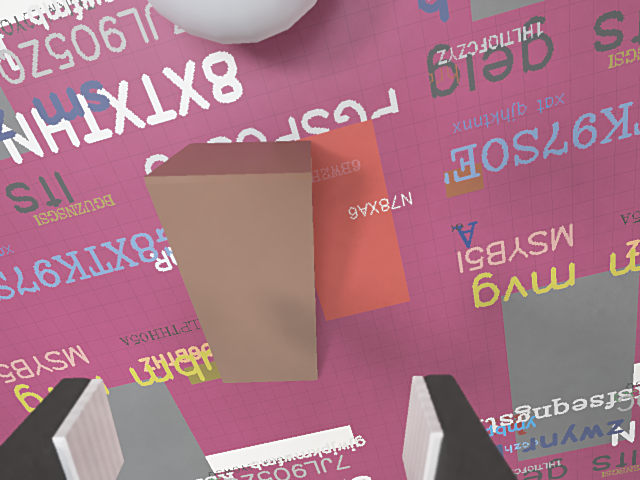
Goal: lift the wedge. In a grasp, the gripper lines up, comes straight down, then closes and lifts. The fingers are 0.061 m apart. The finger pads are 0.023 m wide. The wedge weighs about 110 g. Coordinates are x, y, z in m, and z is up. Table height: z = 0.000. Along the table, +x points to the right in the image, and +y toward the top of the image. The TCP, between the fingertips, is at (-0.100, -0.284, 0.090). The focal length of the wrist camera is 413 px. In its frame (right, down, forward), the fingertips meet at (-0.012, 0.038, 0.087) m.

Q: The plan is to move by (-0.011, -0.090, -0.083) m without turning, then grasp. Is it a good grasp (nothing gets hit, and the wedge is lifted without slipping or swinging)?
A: No

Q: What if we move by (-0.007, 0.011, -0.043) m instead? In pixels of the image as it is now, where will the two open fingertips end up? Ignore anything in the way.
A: (145, 276) and (353, 275)

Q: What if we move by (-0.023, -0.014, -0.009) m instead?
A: (46, 436) and (300, 433)

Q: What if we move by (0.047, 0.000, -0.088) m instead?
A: (325, 243) and (475, 243)

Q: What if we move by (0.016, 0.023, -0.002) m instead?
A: (177, 322) and (495, 320)
